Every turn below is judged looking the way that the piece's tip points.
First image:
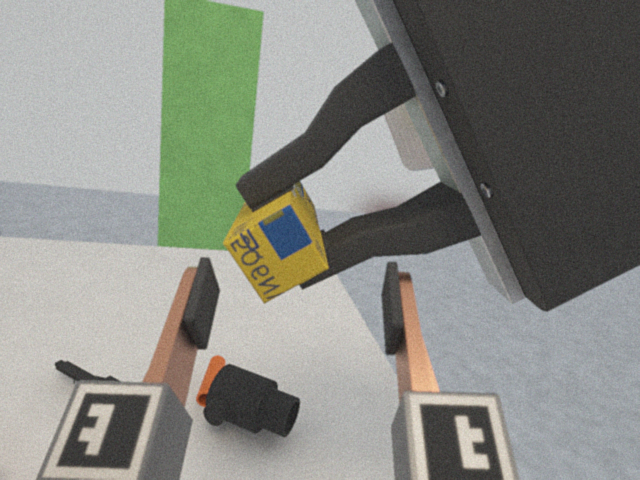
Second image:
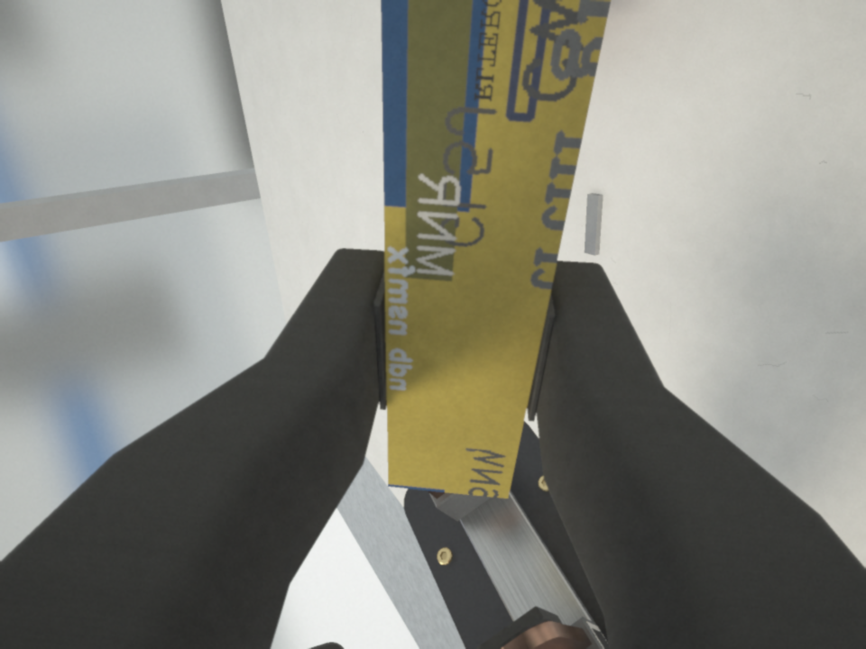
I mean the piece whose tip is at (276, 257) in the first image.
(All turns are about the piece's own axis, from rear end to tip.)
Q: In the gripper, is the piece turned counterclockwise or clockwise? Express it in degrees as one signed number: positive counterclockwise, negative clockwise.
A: 0.0
